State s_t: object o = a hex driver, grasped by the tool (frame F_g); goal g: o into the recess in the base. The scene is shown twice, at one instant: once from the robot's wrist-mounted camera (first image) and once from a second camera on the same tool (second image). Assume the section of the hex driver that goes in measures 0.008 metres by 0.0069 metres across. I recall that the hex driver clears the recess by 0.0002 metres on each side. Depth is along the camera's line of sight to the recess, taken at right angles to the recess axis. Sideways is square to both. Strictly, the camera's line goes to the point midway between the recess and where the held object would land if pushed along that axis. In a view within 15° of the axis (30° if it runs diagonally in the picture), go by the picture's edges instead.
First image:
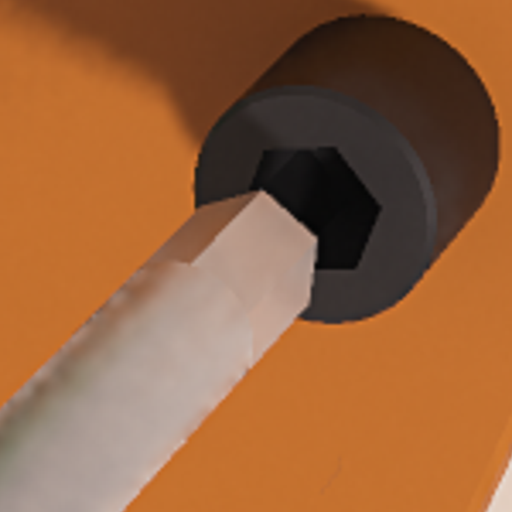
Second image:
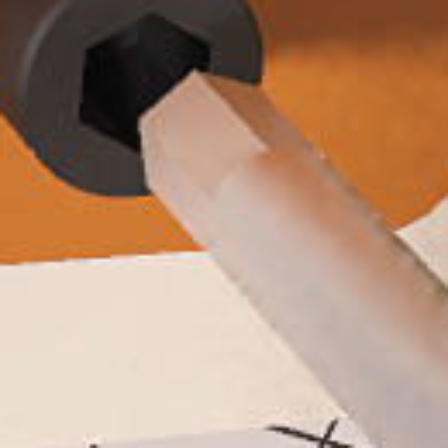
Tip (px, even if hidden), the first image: (257, 251)
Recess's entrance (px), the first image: (310, 209)
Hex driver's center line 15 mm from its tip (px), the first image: (143, 372)
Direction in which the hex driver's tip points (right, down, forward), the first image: [0.51, -0.53, 0.67]
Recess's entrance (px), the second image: (145, 83)
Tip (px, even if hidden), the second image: (199, 131)
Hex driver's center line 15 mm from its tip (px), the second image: (315, 260)
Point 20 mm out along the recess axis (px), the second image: (293, 250)
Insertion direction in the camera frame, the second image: [-0.50, -0.55, 0.66]
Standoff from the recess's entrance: 6.2 mm
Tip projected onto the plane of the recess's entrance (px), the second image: (155, 82)
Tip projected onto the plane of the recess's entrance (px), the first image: (300, 204)

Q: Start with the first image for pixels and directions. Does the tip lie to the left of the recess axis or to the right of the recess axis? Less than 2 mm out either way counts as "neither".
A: neither

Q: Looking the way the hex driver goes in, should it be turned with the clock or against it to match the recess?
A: With it

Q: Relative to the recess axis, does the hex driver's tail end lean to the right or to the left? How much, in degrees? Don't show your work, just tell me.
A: Left, 0.5 degrees

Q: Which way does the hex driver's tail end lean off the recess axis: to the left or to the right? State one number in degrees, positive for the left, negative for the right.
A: 0.5

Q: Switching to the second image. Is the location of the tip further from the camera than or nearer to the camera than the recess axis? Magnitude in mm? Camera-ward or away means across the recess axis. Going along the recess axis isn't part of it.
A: Further, 0.4 mm
